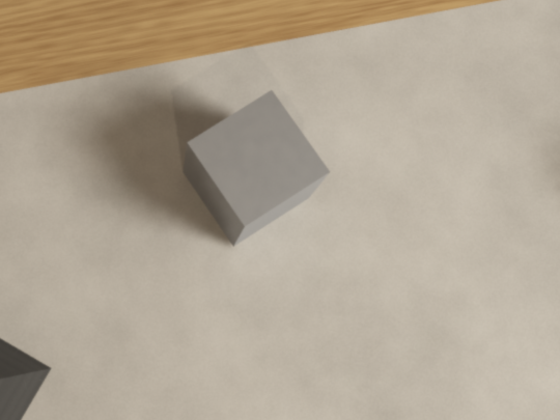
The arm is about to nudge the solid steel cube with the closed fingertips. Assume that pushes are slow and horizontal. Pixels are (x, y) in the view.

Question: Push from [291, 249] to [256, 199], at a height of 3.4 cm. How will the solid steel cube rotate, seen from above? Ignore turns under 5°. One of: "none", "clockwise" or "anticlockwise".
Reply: clockwise
